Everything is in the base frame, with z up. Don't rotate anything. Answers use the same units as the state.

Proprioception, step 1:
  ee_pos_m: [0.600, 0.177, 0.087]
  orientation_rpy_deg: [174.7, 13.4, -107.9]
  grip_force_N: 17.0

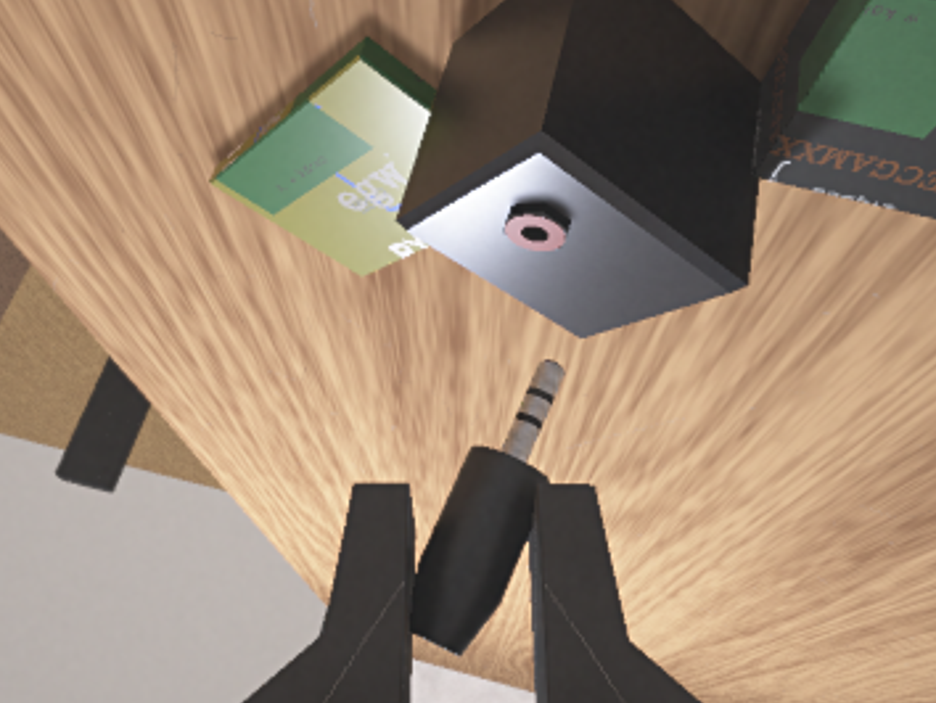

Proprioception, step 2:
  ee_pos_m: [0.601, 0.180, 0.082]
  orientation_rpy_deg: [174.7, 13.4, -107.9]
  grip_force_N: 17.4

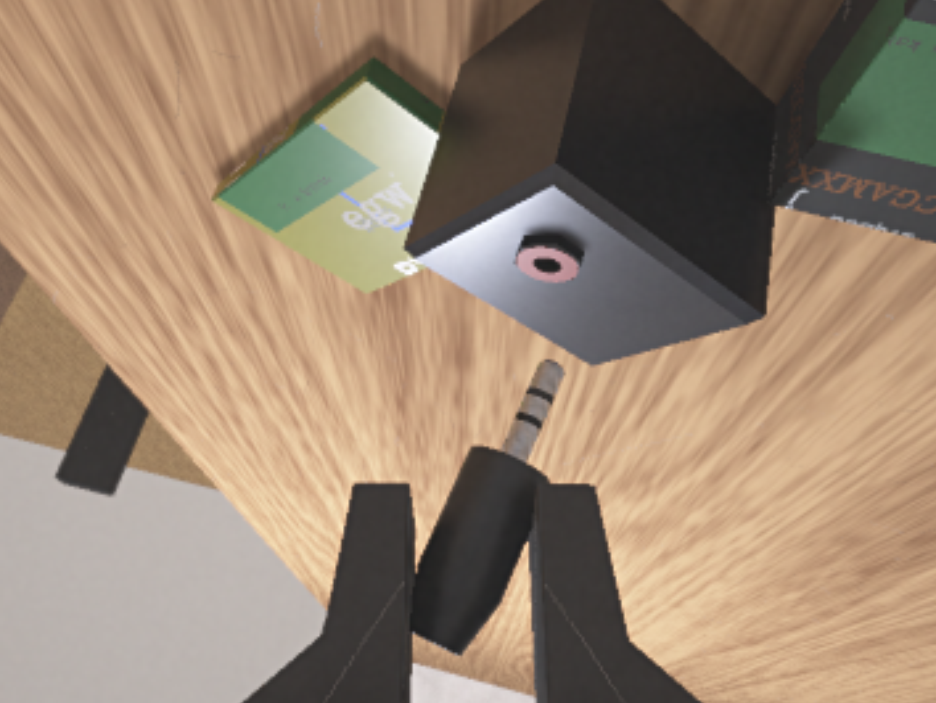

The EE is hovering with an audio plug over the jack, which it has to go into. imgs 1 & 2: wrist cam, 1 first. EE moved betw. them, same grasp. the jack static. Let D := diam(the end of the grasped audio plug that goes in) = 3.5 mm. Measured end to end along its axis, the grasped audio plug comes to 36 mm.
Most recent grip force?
17.4 N
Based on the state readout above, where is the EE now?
[0.601, 0.180, 0.082]
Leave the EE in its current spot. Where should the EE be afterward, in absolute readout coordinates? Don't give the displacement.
[0.601, 0.180, 0.082]
